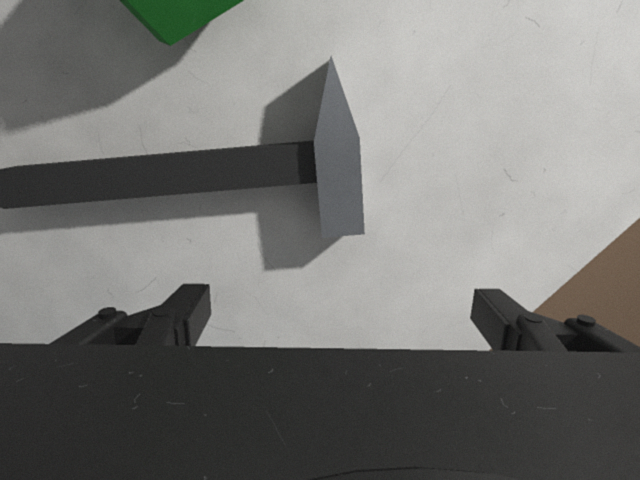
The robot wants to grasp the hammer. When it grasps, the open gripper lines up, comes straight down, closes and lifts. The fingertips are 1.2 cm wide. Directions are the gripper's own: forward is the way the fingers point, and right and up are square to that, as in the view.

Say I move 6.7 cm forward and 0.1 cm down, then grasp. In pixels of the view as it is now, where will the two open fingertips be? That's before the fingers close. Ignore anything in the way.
(242, 240) and (423, 244)

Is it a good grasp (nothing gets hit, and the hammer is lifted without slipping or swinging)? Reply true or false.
false

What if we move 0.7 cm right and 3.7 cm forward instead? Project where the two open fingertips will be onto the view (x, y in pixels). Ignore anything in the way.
(247, 261) and (456, 265)

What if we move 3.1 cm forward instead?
(228, 266) and (445, 270)

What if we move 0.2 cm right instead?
(216, 299) and (476, 303)
